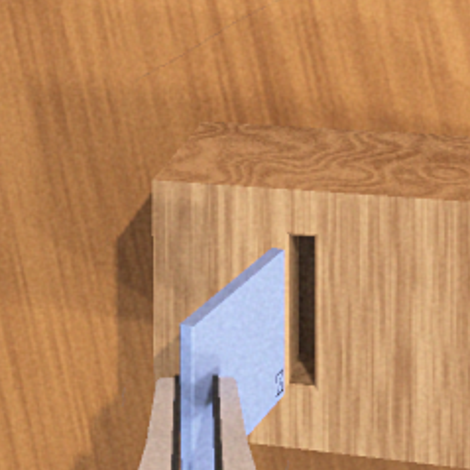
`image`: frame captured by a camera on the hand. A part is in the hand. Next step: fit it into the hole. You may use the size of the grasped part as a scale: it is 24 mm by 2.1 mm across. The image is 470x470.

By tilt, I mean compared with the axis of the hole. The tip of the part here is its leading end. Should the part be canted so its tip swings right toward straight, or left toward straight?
Left

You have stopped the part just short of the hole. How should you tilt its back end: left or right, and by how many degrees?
Right, 14°

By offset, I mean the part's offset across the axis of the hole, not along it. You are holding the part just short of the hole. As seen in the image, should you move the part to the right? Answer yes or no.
Yes

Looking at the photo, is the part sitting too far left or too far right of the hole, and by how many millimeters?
Too far left, 3 mm

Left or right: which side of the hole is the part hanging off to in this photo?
left

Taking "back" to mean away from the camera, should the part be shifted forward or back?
back
